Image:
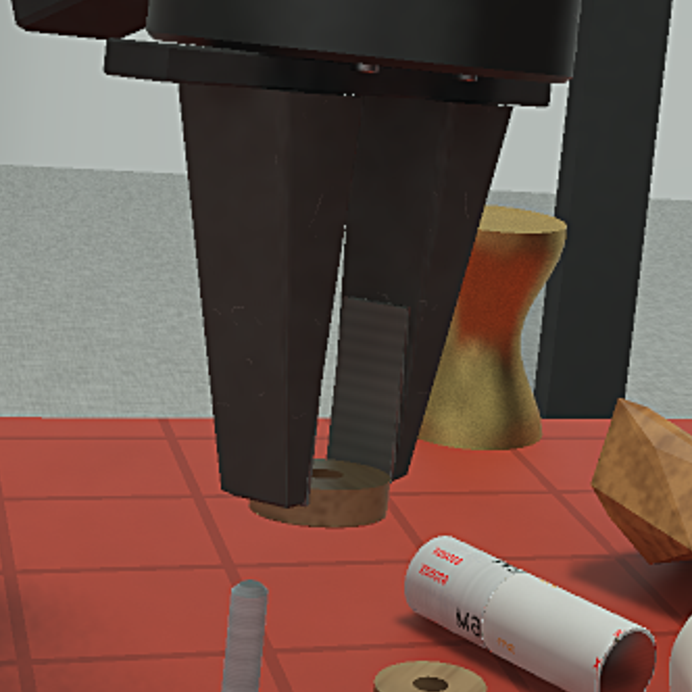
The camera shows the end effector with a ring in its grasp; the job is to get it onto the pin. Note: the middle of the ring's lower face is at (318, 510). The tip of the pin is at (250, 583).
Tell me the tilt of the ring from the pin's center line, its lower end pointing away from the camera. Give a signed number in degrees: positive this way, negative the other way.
-5
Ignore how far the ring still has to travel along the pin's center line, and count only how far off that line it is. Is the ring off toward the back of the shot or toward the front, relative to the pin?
Toward the back
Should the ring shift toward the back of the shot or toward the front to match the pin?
Toward the front
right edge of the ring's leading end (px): (386, 515)
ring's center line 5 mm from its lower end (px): (320, 484)
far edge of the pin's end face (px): (251, 579)
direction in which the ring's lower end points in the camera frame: [-0.11, 0.99, 0.01]
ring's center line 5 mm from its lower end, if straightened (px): (320, 485)
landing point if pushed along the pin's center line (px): (310, 582)
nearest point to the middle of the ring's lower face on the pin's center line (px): (257, 510)
